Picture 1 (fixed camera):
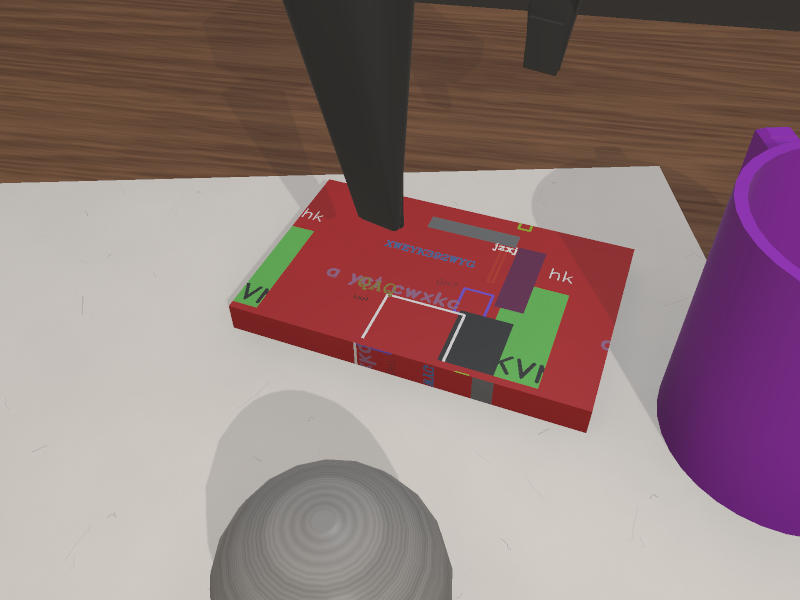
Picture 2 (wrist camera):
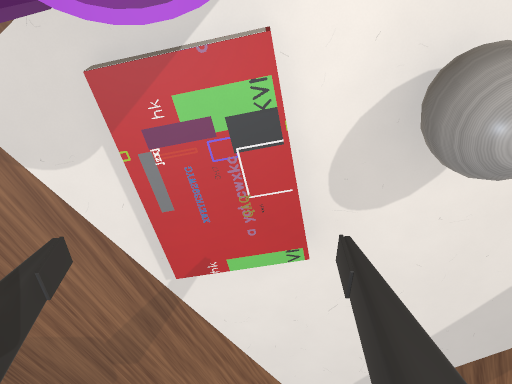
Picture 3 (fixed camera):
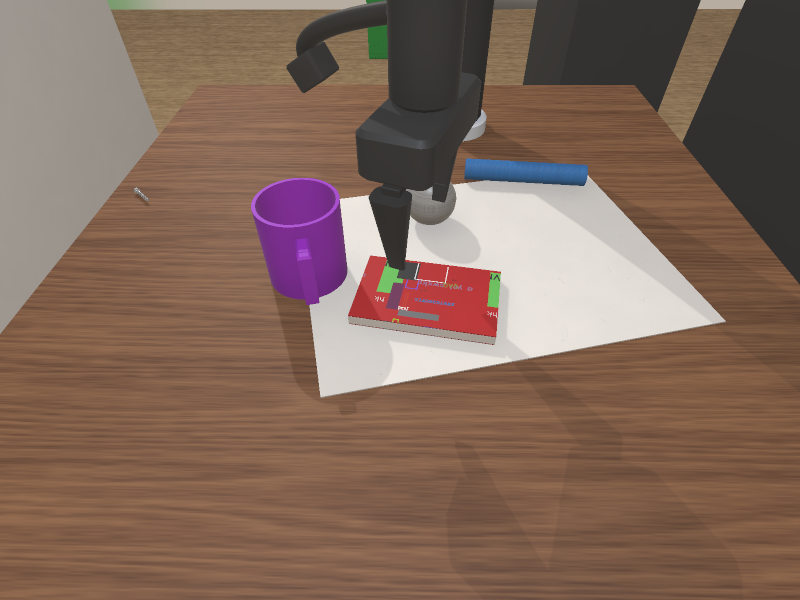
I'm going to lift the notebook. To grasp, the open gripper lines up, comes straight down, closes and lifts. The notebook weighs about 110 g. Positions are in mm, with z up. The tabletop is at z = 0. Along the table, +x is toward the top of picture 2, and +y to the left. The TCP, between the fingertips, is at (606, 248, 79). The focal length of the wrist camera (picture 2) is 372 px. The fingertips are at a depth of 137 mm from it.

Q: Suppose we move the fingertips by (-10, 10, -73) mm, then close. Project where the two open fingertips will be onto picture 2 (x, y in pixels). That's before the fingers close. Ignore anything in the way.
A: (112, 173) and (292, 172)

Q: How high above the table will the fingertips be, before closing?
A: 6 mm

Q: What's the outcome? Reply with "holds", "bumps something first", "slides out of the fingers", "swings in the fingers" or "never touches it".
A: bumps something first

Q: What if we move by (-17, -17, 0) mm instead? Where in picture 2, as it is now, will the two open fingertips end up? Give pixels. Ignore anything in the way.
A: (122, 282) and (374, 281)

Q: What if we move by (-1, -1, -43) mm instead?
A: (109, 189) and (321, 188)

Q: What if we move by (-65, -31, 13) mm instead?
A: (167, 381) and (395, 380)

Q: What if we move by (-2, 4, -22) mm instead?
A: (82, 217) and (317, 216)

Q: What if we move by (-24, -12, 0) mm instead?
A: (115, 294) and (360, 293)

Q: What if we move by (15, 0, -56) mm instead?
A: (110, 145) and (319, 143)

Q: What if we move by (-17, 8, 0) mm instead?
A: (59, 282) and (310, 281)

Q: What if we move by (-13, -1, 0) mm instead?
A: (79, 274) and (335, 272)
